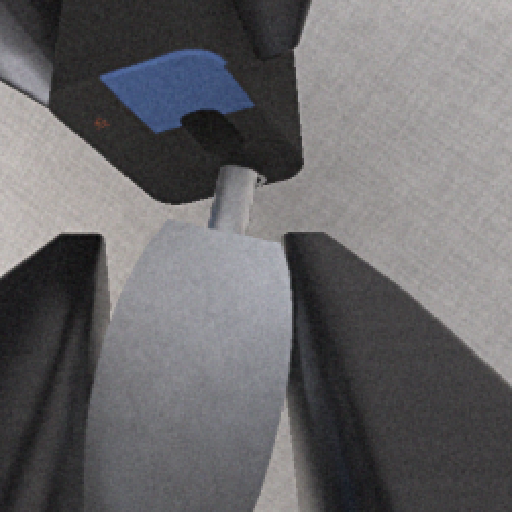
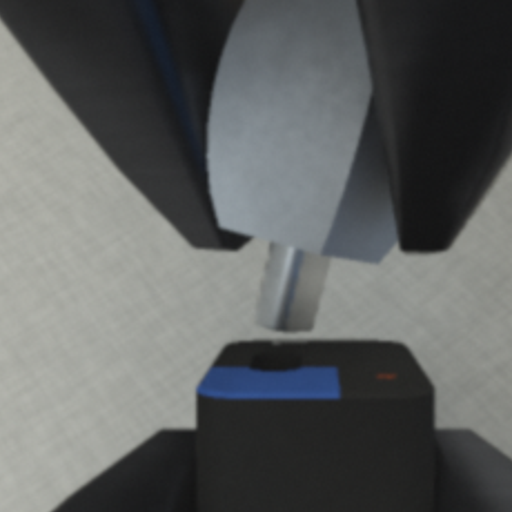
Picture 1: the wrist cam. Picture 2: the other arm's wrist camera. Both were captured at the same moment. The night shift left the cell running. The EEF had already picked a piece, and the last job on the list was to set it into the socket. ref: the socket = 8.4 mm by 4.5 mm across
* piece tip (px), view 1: x=238, y=180
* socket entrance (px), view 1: x=213, y=132
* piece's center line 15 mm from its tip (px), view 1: x=207, y=324
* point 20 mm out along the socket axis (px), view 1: x=215, y=332
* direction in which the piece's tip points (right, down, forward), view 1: [0.22, -0.86, 0.47]
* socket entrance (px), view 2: x=276, y=361
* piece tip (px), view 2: x=282, y=326
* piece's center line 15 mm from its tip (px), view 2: x=321, y=173
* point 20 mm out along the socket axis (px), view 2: x=275, y=132
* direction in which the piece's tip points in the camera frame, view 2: [-0.25, 0.97, 0.06]
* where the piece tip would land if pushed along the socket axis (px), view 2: x=282, y=349
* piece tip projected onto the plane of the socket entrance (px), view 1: x=237, y=161
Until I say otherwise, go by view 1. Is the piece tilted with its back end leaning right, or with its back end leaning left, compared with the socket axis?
left
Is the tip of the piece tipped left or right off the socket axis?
right
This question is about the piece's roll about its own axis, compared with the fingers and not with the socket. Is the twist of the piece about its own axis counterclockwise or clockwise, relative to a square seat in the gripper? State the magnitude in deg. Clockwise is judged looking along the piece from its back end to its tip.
0.9 deg counterclockwise
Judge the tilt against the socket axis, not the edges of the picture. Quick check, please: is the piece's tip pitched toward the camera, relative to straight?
Yes
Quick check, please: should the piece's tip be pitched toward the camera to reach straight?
No
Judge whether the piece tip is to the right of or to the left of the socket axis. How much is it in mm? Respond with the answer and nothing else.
2.4 mm right
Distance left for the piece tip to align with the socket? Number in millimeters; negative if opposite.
2.4
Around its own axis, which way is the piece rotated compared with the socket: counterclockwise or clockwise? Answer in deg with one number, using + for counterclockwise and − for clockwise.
-27.6
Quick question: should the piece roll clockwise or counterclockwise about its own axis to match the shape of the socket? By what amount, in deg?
27.6 deg counterclockwise
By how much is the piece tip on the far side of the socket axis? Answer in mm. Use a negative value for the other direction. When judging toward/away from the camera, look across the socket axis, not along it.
5.7
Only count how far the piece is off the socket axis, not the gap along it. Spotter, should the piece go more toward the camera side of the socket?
Yes
